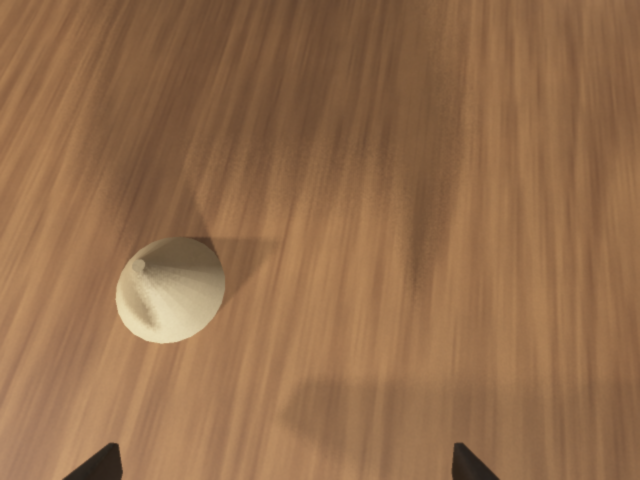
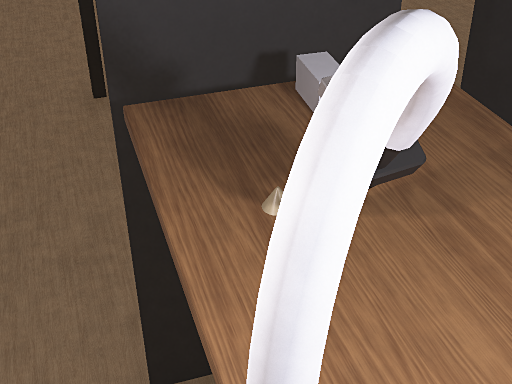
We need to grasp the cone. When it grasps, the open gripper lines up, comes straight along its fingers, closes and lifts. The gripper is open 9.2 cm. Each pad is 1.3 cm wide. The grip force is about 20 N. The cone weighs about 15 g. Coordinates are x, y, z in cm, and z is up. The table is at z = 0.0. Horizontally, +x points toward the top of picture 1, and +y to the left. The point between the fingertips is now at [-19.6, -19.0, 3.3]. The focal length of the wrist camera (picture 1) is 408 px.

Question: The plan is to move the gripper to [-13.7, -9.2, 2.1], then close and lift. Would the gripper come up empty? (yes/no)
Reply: yes

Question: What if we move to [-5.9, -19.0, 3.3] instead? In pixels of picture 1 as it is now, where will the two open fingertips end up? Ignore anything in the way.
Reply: [179, 68] and [413, 67]

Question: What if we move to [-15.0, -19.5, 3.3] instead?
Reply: [159, 296] and [450, 295]

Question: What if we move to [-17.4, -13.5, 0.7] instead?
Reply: [12, 379] and [269, 379]

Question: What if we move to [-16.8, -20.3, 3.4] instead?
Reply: [178, 356] and [486, 356]

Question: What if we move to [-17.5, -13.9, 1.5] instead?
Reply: [7, 380] and [278, 379]
